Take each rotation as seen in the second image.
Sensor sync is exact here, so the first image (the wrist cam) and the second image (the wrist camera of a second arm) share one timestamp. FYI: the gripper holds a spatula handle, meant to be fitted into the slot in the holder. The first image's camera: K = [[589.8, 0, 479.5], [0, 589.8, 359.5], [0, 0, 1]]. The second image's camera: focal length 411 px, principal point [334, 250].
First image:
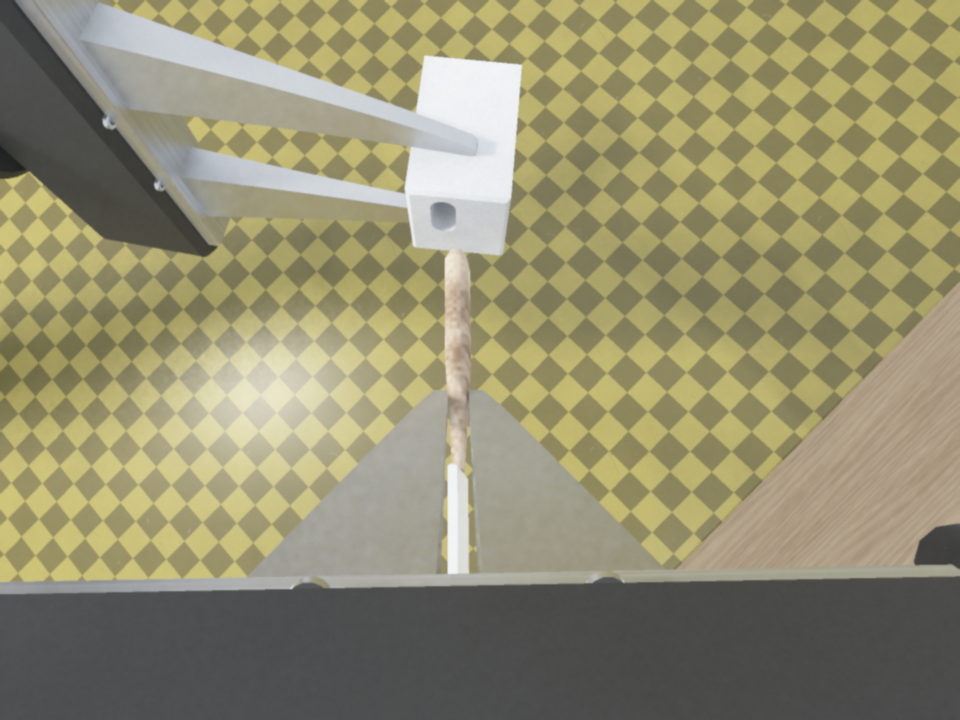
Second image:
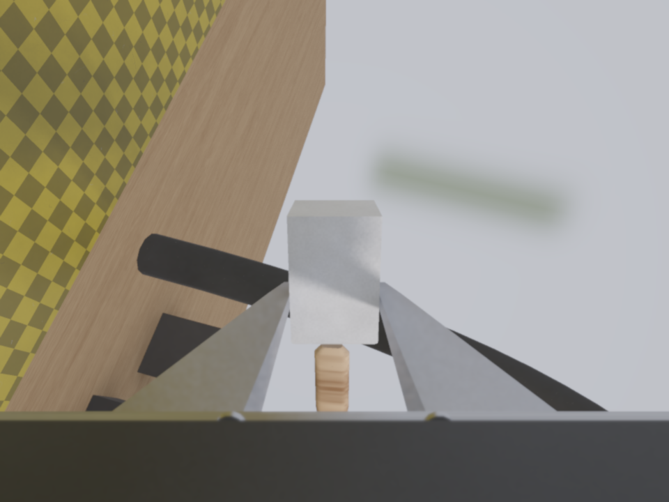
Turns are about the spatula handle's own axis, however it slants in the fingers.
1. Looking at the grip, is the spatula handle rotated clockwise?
yes

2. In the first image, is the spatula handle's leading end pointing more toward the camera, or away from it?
away
